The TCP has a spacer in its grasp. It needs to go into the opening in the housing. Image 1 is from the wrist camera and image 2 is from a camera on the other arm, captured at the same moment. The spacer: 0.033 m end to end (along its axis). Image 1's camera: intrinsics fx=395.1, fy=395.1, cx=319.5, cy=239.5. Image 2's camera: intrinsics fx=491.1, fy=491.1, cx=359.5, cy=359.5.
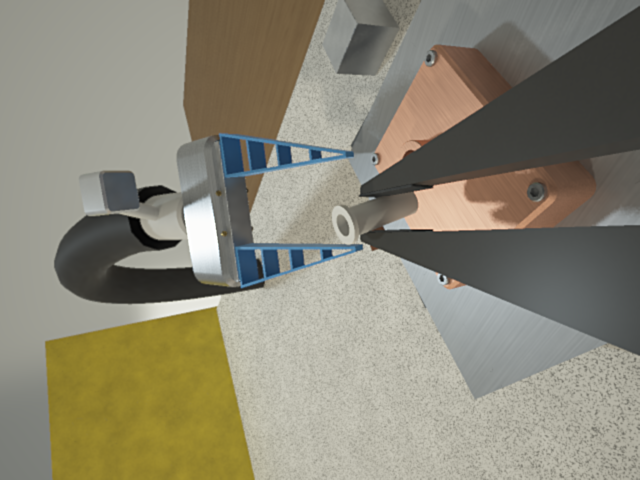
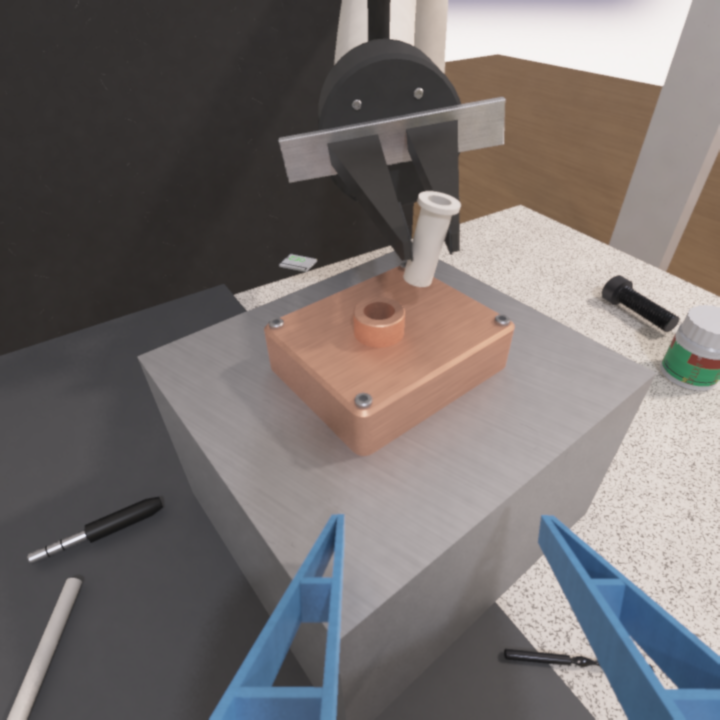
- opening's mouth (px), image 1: (410, 164)
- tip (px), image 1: (408, 201)
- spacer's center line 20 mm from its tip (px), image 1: (370, 215)
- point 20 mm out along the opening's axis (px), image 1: (372, 166)
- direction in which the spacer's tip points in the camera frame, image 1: [0.85, -0.32, 0.41]
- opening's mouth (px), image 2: (379, 310)
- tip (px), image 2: (417, 279)
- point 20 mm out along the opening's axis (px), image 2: (379, 266)
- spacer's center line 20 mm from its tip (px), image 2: (430, 233)
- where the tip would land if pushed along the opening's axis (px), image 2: (416, 298)
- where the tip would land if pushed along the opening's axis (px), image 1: (425, 199)
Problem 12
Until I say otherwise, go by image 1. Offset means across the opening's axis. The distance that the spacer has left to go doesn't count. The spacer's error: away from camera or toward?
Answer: Toward the camera.
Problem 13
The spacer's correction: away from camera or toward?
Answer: Away from the camera.
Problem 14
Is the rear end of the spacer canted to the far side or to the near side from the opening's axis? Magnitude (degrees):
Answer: 0.9° to the near side
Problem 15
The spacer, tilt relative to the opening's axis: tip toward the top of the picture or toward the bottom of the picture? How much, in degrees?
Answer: 10.9° up
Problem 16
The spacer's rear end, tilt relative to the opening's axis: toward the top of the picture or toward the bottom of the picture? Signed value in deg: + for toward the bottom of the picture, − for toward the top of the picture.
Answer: 10.9
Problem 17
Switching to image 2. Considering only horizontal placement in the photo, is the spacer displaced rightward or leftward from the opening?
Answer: It's displaced rightward.
